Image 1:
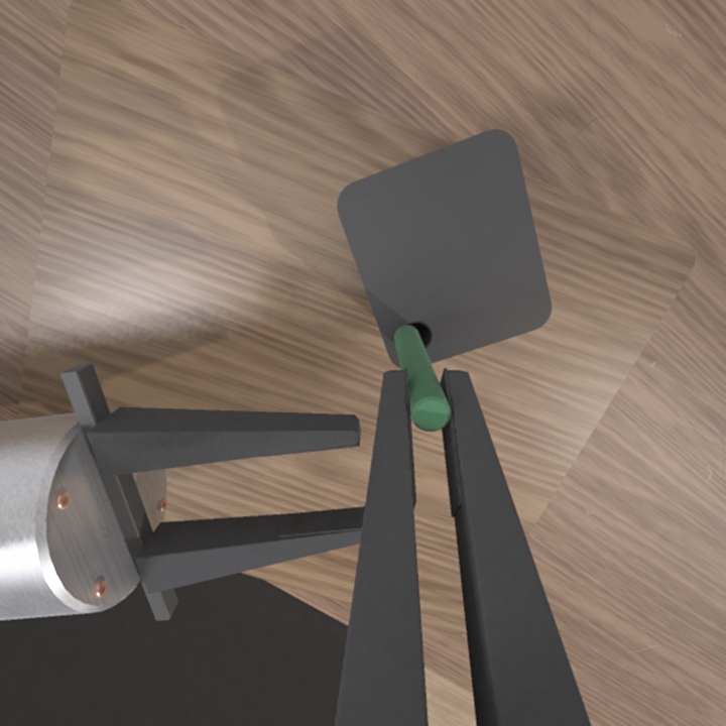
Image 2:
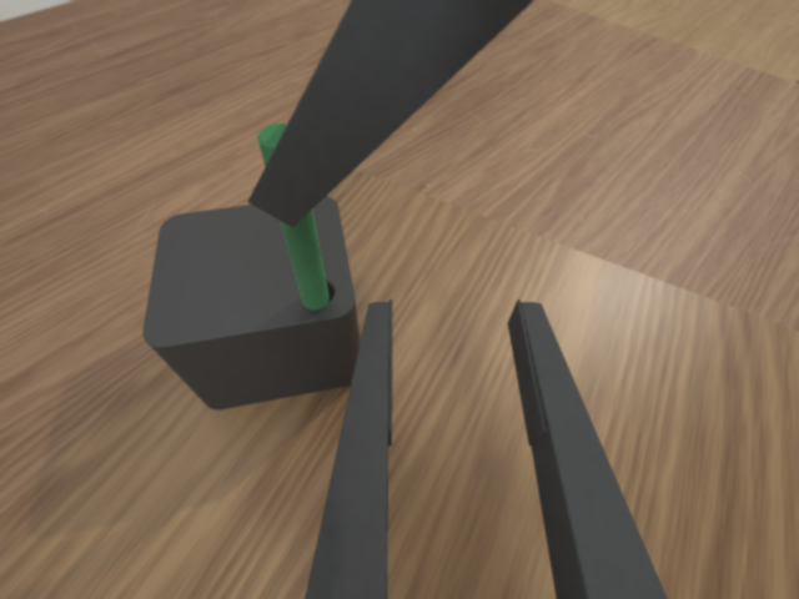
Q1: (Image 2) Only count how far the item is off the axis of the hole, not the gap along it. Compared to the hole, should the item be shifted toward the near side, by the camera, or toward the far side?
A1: Toward the far side, 3 mm.
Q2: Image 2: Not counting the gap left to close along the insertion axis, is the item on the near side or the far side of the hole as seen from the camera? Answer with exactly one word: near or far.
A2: near
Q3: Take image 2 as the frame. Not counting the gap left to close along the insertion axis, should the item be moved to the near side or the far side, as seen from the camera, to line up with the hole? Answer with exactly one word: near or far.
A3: far
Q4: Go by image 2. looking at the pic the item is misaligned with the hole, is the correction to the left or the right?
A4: to the right
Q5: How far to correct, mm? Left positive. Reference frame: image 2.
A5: -2 mm
